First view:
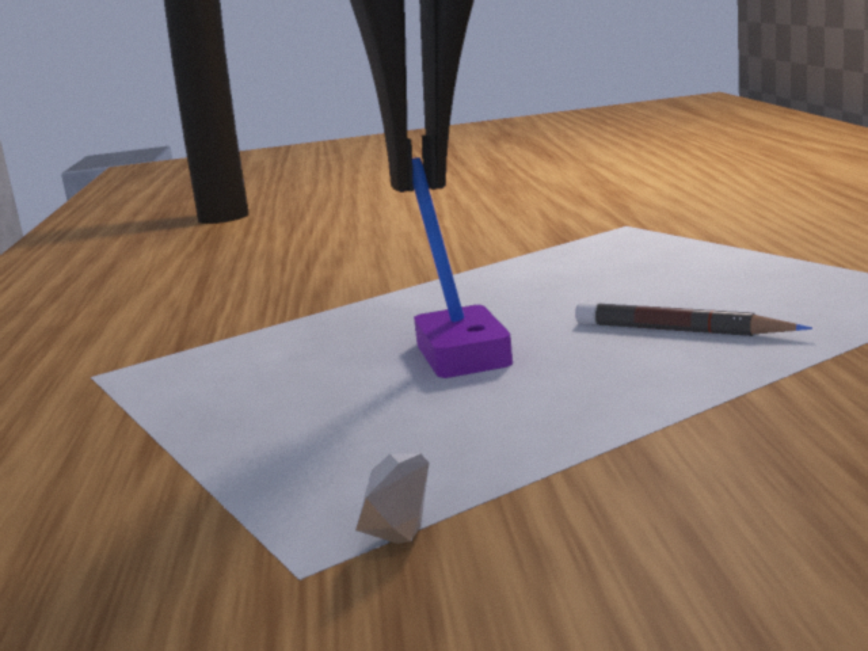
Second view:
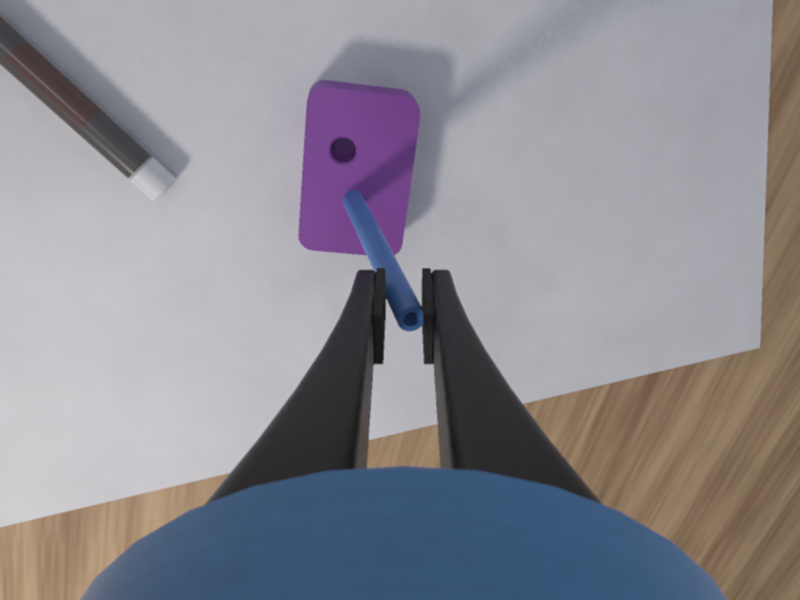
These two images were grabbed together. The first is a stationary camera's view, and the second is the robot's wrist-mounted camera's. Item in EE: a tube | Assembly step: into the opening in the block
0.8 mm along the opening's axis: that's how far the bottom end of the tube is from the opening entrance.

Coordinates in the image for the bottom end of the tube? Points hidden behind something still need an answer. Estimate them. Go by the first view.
(457, 319)
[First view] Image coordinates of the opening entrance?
(475, 328)
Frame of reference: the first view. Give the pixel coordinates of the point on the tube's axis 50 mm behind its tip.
(433, 231)
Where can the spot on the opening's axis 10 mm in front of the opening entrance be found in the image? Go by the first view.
(473, 310)
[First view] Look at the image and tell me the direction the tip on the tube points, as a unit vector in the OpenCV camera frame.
[0.26, 0.91, 0.31]
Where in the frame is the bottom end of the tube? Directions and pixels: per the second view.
(353, 199)
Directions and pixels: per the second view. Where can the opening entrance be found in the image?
(343, 150)
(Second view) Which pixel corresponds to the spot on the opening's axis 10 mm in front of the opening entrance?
(343, 157)
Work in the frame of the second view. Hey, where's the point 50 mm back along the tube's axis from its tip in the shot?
(380, 256)
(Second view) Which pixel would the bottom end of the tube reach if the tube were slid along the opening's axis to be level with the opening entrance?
(353, 199)
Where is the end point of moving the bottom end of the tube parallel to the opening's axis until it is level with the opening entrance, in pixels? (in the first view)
(457, 320)
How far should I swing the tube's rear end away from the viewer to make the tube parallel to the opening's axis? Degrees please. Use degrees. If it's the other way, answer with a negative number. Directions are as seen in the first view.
+1
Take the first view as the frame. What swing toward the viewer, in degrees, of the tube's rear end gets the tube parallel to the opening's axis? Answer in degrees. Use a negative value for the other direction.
-1
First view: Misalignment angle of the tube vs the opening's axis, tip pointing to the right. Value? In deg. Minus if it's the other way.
+9
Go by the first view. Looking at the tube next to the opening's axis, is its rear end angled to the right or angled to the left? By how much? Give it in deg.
left, 9°
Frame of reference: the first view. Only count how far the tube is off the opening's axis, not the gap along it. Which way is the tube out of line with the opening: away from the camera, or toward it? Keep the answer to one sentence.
It is out of line away from the camera.
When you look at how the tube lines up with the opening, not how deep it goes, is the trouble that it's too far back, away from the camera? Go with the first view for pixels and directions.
Yes
